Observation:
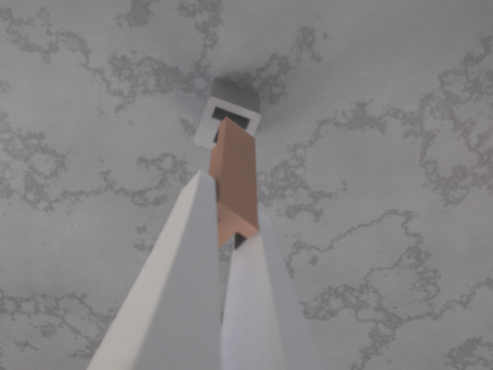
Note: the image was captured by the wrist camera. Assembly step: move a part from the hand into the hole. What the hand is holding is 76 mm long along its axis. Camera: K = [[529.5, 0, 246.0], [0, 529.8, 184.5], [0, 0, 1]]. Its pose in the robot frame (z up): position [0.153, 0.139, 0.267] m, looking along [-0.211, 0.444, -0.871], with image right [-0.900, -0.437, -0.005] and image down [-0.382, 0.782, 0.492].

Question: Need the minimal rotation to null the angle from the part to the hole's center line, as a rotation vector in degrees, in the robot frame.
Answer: [-1, 0, 0]
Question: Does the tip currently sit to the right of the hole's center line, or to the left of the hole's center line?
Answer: right
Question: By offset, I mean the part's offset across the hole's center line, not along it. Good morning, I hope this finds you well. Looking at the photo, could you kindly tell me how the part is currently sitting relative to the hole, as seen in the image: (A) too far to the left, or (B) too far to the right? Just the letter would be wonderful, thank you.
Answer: B
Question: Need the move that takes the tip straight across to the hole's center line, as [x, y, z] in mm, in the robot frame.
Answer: [1.1, 1.5, 0.0]
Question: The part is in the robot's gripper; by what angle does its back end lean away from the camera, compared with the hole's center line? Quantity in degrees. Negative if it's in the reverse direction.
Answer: -1
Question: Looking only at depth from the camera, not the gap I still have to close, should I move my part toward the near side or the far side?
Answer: Toward the far side.
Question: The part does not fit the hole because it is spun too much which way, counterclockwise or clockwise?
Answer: clockwise
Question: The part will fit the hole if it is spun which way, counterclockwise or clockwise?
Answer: counterclockwise
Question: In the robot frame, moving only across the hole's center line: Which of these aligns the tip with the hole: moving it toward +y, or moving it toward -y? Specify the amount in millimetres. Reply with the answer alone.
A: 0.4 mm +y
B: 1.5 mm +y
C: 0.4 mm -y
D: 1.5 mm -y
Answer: B
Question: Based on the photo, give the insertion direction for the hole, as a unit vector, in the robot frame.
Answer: [0.00, 0.00, -1.00]
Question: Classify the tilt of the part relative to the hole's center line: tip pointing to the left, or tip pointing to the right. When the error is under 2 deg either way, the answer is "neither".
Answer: neither
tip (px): (229, 140)
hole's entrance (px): (226, 129)
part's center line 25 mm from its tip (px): (227, 164)
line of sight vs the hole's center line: 24 deg
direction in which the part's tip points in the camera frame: [0.00, -0.48, 0.88]
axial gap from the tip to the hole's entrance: 15.1 mm
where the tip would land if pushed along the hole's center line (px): (230, 127)
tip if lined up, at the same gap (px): (225, 142)
